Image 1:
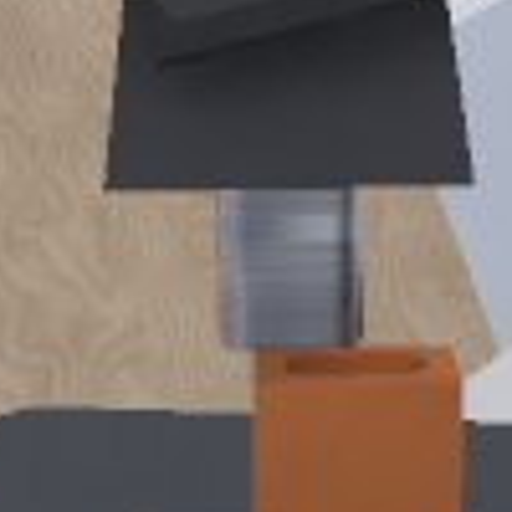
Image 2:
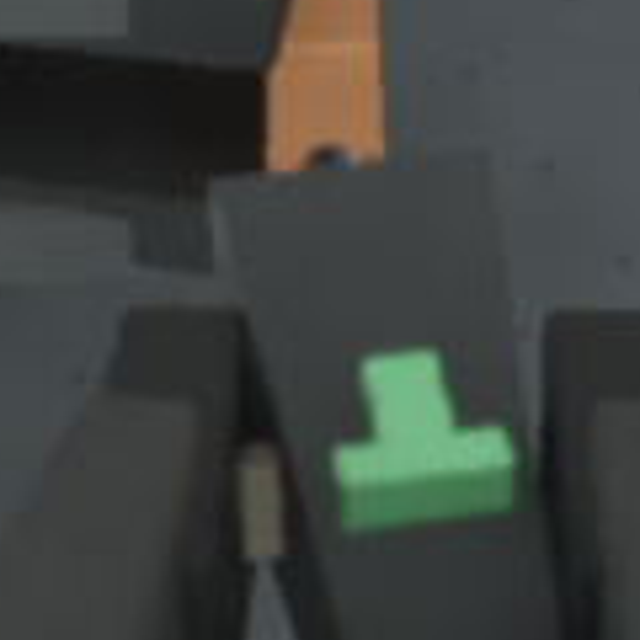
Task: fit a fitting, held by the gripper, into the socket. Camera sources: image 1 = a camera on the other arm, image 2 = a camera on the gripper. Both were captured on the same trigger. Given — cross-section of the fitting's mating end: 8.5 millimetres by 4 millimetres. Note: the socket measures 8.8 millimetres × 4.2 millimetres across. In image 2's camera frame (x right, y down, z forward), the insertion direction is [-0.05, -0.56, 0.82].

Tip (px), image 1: (291, 345)
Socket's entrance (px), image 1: (354, 364)
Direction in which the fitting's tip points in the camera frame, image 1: [0.01, 0.99, 0.10]
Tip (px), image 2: (329, 192)
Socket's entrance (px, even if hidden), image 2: (327, 224)
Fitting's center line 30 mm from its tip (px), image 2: (411, 543)
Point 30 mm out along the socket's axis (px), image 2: (332, 582)
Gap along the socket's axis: 1.2 mm
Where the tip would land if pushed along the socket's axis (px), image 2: (329, 181)
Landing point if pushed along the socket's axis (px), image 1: (291, 364)

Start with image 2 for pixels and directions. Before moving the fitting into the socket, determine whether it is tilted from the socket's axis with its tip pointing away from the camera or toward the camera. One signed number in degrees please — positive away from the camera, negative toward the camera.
1

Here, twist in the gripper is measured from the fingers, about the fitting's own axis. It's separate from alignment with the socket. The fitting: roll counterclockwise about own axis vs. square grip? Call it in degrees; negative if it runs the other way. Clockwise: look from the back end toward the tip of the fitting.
0

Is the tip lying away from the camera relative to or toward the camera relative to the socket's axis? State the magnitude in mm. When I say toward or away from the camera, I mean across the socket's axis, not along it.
Toward, 3.8 mm

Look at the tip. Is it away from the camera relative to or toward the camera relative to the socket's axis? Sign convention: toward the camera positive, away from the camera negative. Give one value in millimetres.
3.8

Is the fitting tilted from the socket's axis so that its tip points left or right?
Left

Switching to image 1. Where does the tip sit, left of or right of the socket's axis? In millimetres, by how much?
Left, 3.8 mm

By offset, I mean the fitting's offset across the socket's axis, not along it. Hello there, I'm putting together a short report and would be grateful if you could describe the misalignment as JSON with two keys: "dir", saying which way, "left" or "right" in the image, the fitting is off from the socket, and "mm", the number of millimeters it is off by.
{"dir": "left", "mm": 3.8}
